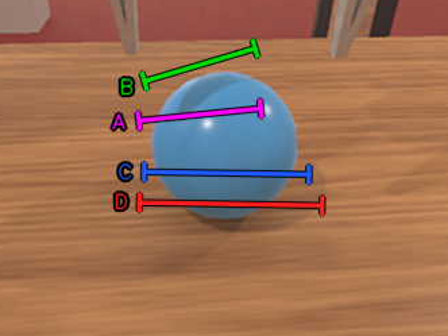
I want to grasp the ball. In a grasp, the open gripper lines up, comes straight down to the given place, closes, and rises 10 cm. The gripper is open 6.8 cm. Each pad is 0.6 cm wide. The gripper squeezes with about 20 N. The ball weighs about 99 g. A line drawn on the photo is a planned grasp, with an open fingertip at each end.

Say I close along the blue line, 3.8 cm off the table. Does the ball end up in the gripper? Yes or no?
No
